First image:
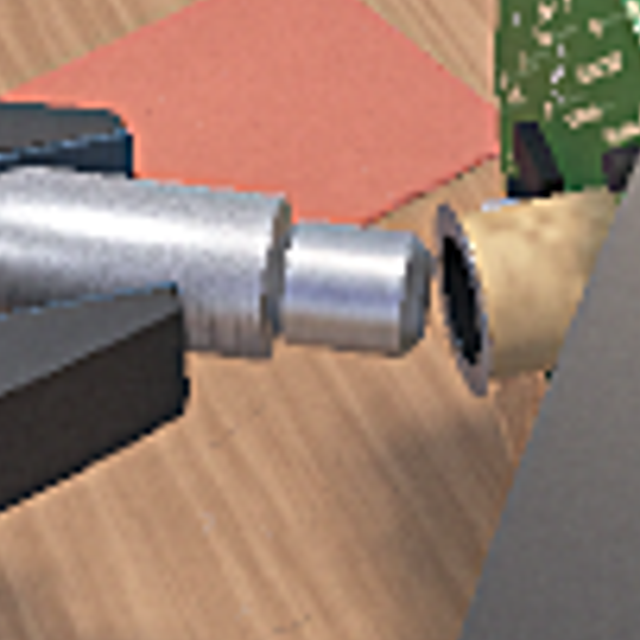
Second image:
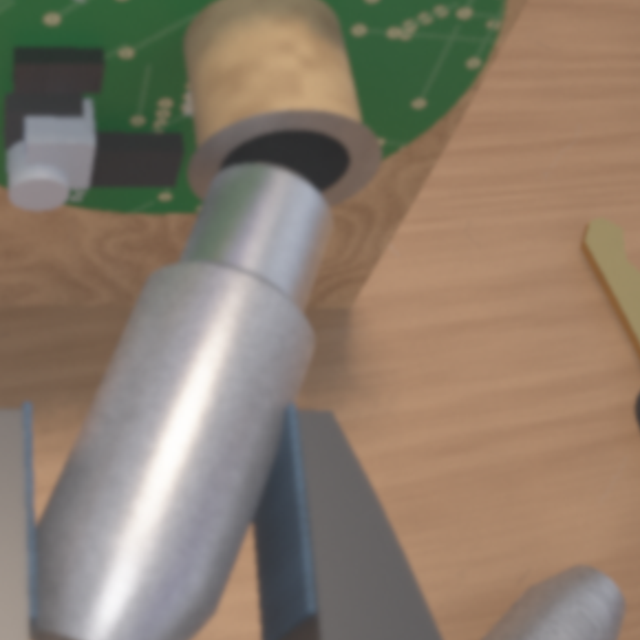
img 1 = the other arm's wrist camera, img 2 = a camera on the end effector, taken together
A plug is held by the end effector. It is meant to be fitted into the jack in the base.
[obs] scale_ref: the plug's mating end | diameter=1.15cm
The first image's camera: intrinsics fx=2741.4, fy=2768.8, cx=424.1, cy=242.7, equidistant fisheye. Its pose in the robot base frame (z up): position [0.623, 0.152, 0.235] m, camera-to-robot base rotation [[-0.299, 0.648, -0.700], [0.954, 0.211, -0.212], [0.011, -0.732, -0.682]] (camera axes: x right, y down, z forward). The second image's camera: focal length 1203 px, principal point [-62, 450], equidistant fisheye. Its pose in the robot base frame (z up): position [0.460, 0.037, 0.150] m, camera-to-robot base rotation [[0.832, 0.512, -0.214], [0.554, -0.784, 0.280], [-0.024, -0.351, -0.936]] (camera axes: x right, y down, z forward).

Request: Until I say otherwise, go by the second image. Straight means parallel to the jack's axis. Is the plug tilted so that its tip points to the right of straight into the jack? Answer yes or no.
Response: yes
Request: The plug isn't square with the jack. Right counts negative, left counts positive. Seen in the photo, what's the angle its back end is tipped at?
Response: 23°
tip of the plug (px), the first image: [426, 298]
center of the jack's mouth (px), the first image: [461, 300]
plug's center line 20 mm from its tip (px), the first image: [211, 271]
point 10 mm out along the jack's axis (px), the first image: [355, 321]
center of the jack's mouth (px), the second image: [285, 167]
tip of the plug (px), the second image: [276, 194]
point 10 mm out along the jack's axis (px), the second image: [300, 263]
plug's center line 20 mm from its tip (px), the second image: [204, 378]
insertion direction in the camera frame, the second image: [0.00, -0.94, 0.35]
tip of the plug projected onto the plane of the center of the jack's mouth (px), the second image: [272, 166]
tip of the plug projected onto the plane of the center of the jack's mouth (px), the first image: [457, 291]
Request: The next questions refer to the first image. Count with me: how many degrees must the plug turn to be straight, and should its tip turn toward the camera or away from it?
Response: 18 degrees, away from the camera.
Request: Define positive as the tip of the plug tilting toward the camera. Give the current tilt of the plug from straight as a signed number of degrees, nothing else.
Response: 18
